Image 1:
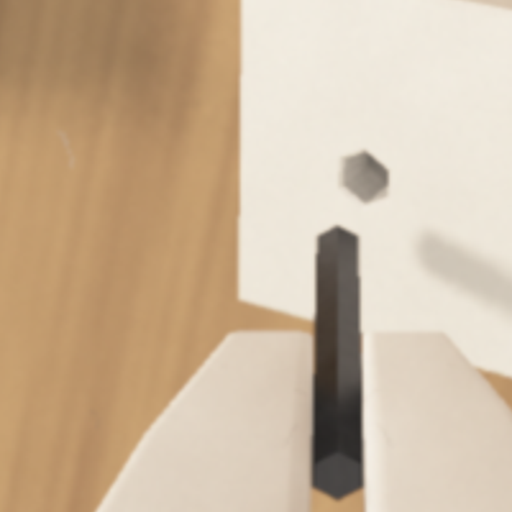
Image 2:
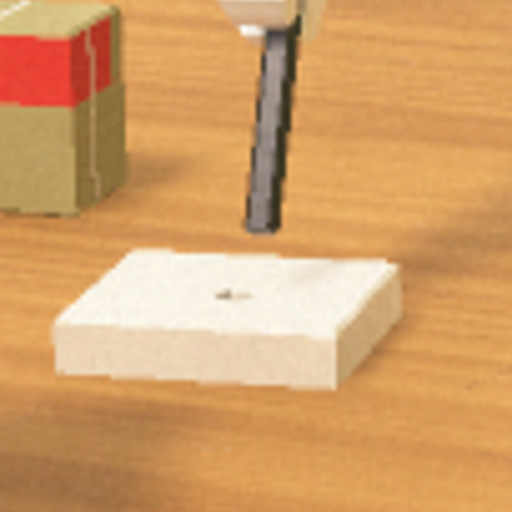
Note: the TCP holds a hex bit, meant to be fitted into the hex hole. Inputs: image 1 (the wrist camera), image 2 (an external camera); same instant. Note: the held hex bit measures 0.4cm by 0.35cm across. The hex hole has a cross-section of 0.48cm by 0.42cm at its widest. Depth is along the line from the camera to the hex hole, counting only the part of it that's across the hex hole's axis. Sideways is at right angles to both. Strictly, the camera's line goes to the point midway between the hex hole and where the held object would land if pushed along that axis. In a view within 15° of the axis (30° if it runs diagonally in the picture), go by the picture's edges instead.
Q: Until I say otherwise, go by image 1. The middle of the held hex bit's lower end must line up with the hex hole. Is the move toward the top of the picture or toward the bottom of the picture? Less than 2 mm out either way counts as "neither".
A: Up
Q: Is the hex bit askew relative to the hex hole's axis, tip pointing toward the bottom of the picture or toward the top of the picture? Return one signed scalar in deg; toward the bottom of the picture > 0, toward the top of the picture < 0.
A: -20
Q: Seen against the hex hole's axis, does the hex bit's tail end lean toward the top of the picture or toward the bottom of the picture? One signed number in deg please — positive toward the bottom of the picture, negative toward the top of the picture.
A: 20
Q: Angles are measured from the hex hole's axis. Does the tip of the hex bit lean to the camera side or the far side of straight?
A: It leans to the far side, by 19°.
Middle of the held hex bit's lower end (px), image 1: [337, 245]
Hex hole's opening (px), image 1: [364, 179]
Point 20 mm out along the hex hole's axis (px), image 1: [242, 285]
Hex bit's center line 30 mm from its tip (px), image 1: [337, 468]
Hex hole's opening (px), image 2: [235, 294]
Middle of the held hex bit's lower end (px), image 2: [261, 233]
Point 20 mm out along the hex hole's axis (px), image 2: [231, 107]
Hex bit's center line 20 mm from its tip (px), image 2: [280, 46]
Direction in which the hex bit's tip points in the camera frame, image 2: [-0.11, 0.99, 0.01]
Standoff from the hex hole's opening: 6.5 mm
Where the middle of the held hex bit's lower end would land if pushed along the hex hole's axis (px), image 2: [262, 293]
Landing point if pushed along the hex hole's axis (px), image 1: [374, 212]
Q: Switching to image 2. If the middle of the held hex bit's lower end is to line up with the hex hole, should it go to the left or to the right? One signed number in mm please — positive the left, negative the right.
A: 2.9
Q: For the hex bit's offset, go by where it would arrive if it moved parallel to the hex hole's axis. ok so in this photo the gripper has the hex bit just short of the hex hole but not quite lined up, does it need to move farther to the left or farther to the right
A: farther to the left
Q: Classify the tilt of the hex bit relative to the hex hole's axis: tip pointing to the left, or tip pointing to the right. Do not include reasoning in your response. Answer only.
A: Left
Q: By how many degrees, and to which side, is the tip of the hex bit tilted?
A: 7° to the left
